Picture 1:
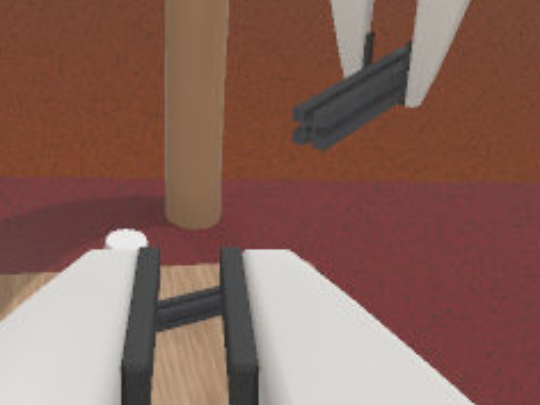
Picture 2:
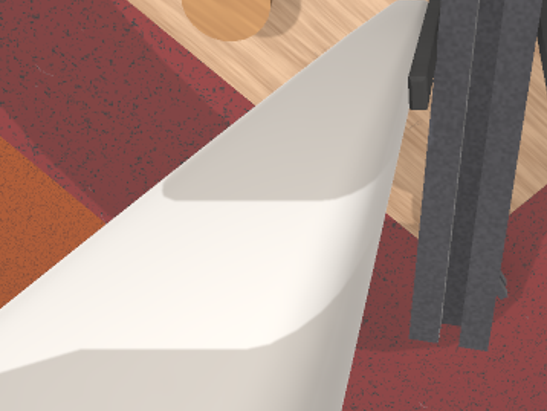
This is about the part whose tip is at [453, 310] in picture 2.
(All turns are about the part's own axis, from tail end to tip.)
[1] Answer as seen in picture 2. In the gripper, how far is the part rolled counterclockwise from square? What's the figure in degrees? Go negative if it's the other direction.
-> -4.5
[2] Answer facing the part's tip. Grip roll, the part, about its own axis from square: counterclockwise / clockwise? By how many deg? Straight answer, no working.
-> 4.5° counterclockwise
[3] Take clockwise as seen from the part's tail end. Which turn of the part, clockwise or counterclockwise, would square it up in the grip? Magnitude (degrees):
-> 4.5° counterclockwise
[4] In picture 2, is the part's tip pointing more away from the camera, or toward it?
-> away
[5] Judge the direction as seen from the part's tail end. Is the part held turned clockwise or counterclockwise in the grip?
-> clockwise
